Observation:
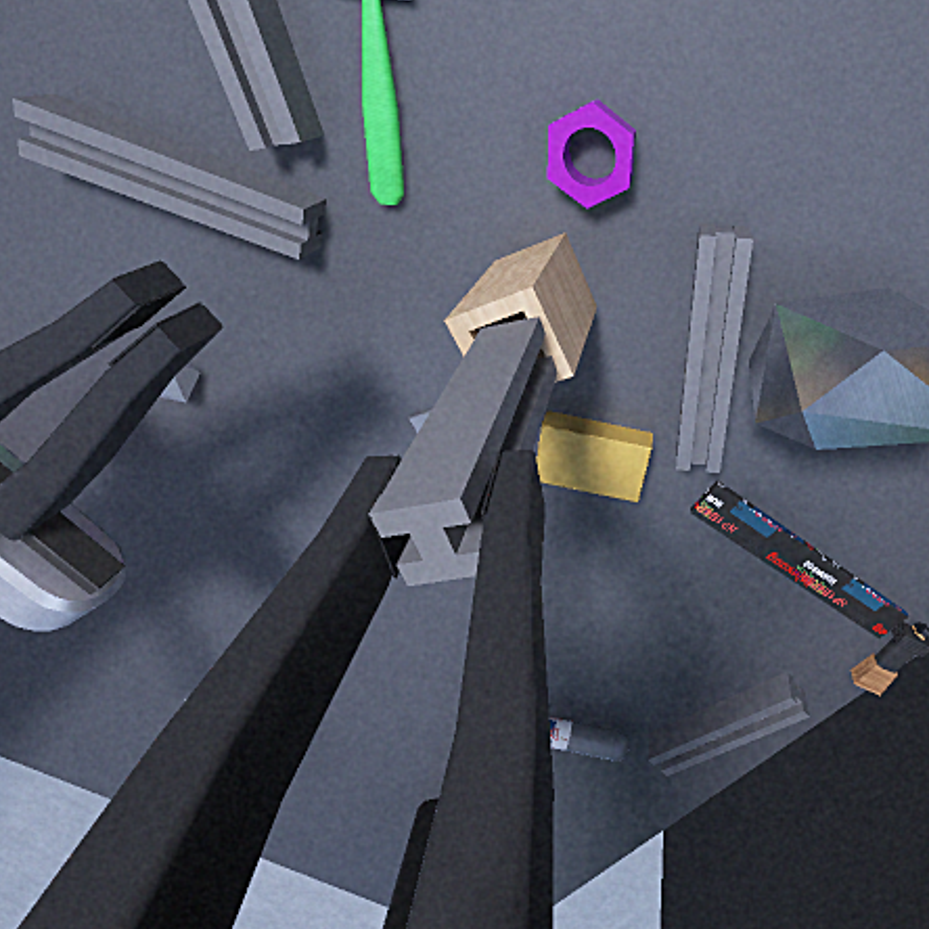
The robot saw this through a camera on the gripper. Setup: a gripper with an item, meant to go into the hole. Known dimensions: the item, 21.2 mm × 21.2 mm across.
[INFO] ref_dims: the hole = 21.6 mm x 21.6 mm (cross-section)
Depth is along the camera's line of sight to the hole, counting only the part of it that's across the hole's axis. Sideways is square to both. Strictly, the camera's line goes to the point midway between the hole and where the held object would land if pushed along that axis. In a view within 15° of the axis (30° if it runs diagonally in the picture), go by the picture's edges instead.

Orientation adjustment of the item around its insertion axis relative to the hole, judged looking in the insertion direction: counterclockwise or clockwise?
counterclockwise

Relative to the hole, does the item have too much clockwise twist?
Yes.

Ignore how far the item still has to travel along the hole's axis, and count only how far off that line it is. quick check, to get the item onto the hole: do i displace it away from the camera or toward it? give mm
away from the camera, 3.4 mm

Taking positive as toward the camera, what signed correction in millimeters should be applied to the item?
-3.4 mm

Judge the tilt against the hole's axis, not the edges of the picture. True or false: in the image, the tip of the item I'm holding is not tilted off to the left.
False

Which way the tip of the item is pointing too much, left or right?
It points too much to the left.

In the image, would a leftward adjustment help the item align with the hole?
Yes

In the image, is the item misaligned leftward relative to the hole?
No

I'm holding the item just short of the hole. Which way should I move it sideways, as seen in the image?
Left.

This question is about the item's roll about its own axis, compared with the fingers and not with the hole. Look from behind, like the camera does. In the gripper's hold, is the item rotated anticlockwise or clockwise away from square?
It's rotated anticlockwise by 9 degrees.
